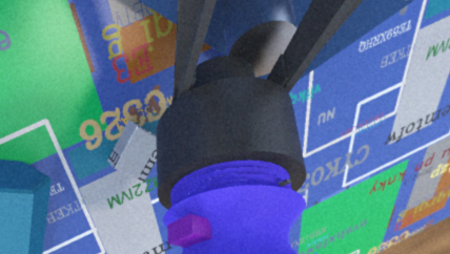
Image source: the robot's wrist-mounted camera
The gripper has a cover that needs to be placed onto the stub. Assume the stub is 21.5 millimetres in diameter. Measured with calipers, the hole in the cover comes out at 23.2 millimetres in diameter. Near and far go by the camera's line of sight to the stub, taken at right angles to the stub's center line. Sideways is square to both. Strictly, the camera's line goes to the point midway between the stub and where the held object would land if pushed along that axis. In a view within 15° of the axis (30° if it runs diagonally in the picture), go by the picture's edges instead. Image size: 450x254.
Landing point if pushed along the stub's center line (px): (215, 85)
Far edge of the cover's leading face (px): (220, 108)
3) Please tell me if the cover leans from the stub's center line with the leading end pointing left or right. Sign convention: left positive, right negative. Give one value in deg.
0
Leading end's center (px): (215, 85)
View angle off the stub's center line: 45 degrees
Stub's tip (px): (262, 51)
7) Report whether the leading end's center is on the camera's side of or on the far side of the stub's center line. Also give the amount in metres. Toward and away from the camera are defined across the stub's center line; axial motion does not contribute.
Far side, 0.008 m
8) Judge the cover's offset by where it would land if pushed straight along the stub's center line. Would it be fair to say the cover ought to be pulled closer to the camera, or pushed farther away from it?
pulled
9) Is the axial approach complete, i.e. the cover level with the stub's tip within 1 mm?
Yes
